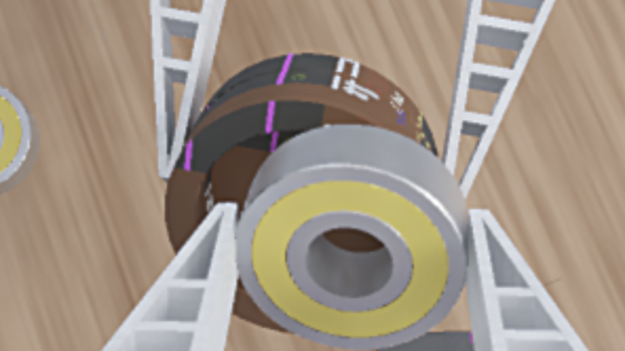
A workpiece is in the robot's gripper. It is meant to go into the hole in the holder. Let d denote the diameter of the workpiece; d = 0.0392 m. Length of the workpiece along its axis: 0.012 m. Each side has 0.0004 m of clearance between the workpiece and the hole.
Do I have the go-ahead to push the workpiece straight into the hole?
No. Tilt the workpiece's rear end 5° to the near side, pivoting on its leading end. Shift the workpiece 10 mm left and 11 mm to the far side. Then slide it straight in.
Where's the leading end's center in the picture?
(357, 219)
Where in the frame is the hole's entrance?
(299, 224)
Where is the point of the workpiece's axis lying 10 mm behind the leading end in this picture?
(350, 254)
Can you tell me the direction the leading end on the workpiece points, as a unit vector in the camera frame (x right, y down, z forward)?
[0.11, -0.52, 0.85]
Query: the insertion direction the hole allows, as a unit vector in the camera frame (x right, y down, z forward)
[0.10, -0.45, 0.89]
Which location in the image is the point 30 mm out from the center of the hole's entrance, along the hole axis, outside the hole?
(272, 321)
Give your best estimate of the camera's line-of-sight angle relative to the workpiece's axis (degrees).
37°
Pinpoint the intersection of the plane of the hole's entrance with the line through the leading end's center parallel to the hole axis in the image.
(362, 188)
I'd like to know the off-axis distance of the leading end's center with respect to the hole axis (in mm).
15 mm
